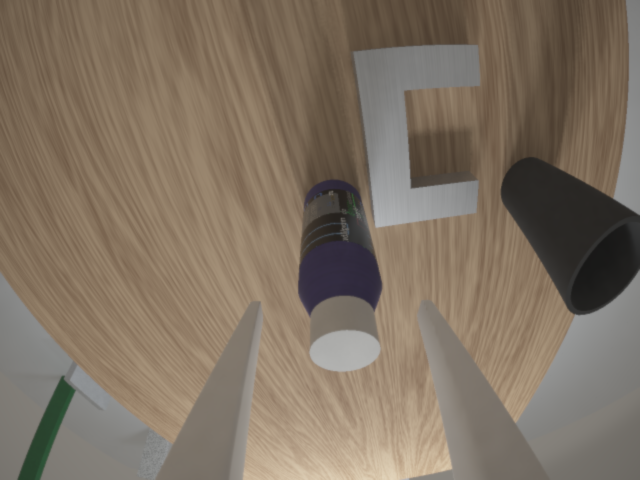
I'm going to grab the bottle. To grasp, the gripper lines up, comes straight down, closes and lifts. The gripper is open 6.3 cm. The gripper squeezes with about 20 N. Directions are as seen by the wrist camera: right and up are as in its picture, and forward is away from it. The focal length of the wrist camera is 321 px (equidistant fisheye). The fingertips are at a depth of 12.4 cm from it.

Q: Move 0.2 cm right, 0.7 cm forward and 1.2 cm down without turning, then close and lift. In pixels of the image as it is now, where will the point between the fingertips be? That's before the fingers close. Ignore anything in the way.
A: (345, 334)

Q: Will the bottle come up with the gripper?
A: Yes.
